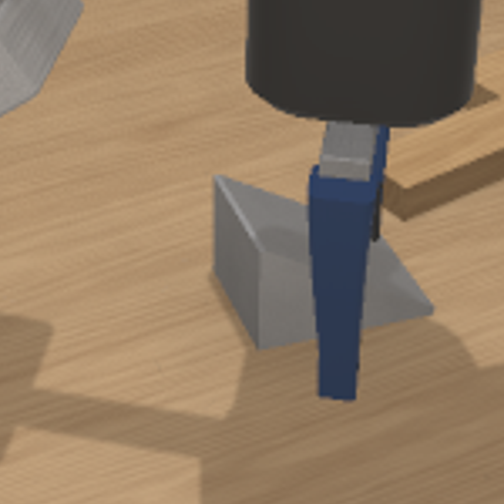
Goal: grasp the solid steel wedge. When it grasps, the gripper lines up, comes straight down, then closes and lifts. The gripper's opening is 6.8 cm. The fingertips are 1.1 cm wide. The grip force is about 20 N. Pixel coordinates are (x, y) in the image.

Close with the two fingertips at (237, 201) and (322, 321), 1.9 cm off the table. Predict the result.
It's held firmly, and lifts cleanly.
